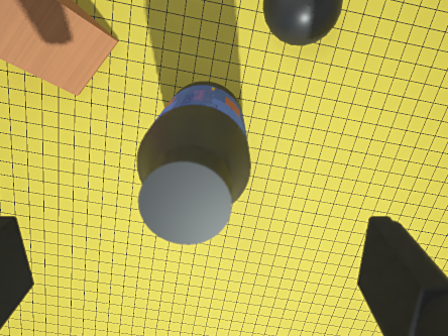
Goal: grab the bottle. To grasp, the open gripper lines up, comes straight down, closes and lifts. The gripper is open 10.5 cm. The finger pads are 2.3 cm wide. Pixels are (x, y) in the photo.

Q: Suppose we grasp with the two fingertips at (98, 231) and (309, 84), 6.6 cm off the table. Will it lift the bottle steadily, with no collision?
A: Yes.
